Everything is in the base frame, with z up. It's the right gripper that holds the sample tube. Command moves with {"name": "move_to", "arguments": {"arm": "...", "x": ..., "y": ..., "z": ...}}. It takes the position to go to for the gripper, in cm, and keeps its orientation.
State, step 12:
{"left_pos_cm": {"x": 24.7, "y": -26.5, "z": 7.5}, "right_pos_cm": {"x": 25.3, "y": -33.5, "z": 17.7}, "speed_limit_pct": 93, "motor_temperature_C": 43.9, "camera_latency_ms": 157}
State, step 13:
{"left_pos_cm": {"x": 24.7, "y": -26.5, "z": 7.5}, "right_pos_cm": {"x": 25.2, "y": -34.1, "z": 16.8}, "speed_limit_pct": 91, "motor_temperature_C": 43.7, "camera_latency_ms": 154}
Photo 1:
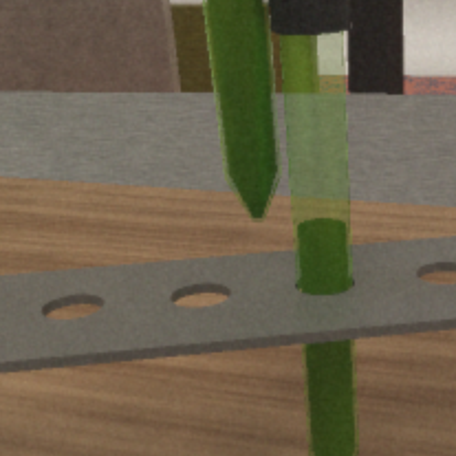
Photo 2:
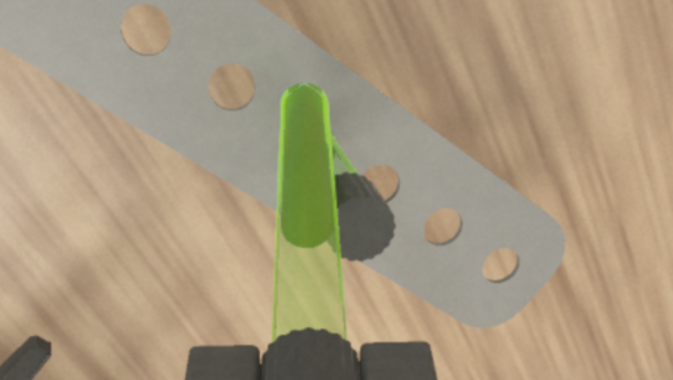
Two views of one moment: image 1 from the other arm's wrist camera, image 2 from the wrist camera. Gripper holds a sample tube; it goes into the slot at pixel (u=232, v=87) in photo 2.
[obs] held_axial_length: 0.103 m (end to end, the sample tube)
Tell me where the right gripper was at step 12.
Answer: {"x": 25.3, "y": -33.5, "z": 17.7}
